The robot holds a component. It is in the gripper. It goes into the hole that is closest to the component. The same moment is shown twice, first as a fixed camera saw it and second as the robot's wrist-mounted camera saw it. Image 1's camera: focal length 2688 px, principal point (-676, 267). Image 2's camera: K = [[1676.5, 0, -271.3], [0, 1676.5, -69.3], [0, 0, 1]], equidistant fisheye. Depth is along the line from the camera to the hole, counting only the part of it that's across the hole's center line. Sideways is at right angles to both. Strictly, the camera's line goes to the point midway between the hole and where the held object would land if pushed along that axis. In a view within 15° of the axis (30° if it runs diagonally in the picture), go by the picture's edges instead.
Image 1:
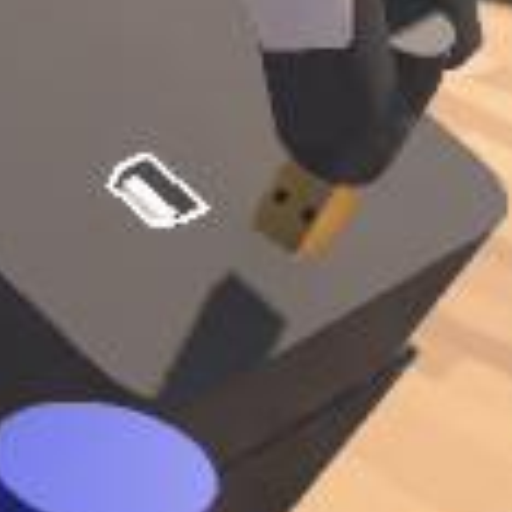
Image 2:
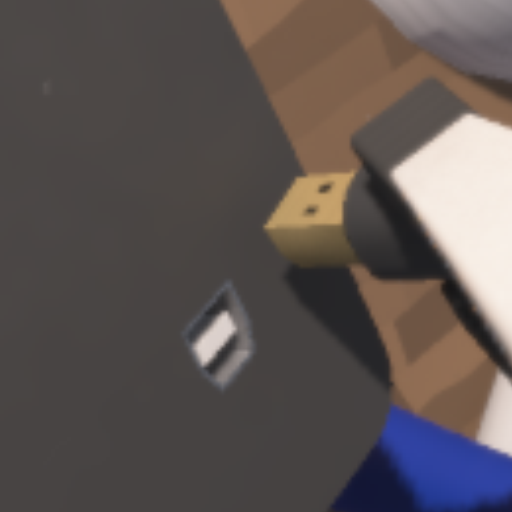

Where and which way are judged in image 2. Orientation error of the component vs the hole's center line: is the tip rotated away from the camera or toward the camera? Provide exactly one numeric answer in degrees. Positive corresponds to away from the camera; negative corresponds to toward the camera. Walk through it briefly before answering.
If it were straight, the component would be seen about 52° from end-on
It's seen about 48° from end-on
Its rear end leans 52 - 48 = 4° toward the camera, so its tip points away from the camera
Final answer: +4

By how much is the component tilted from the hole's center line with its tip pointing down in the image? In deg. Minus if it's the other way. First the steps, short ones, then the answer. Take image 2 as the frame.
Tip at (295, 226)
10 mm back along its center line: (364, 221)
If it were straight, that would be at (367, 218)
The difference has a component of 3.4 px down in the image
At about 9.4 px/mm, that's 3.4 / 9.4 = 0.4 mm
Its rear end leans asin(0.4 / 10) = 2° that way, so its tip points up in the image
Final answer: -2

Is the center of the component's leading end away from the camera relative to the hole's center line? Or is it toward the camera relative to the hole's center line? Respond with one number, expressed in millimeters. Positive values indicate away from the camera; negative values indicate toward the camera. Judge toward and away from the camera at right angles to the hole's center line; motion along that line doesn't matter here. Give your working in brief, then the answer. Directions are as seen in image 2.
Image 2: tip at (295, 226), hole at (222, 339)
Image 1: tip at (286, 229), hole at (153, 192)
Let g be the gap along the axis, d the offset away from image 2's camera, and s the offset downward in image 2
s ≈ -11.8 mm
In image 2 it looks 8.4 mm out along the axis: 0.75 g + 0.66 d + 0.03 s = 8.4
In image 1 it looks 4.0 mm out along the axis: 0.8 g - 0.48 d - 0.36 s = 4.0
Solving: g = 4.5 mm, d = 8.1 mm
Final answer: +8.1

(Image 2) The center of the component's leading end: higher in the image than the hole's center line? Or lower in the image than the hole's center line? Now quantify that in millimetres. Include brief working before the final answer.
Tip at (295, 226), hole at (222, 339)
Gap along the axis ≈ 4.6 mm
Pushed straight in, it lands at (264, 229)
Its miss has a component of 106.6 px up in the image
Scale that way ≈ 9.04 px/mm
Offset = 106.6 / 9.04 = 11.8 mm
Final answer: higher, 11.8 mm

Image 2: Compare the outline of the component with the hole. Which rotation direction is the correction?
Clockwise

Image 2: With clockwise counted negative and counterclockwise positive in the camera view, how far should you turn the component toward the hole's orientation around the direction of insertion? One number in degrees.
-9°
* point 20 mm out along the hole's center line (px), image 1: (235, 67)
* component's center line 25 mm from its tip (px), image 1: (389, 59)
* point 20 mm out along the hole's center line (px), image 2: (370, 332)
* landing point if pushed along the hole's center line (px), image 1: (267, 256)
